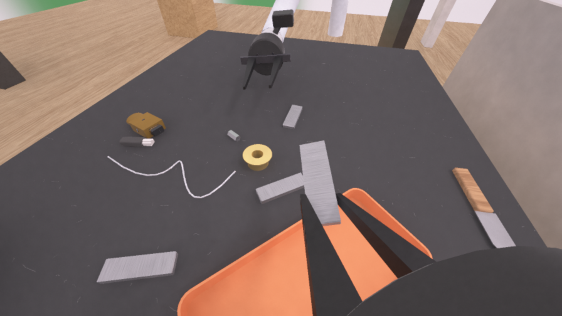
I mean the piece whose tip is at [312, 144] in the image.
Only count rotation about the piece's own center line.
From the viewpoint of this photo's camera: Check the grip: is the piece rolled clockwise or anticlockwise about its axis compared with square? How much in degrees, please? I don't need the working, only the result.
16 degrees anticlockwise

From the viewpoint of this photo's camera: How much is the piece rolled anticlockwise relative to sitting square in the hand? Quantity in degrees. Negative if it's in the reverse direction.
16

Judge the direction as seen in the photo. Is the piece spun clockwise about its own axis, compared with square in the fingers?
no

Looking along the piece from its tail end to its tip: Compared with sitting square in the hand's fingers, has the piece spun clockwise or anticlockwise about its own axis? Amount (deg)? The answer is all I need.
16 degrees anticlockwise
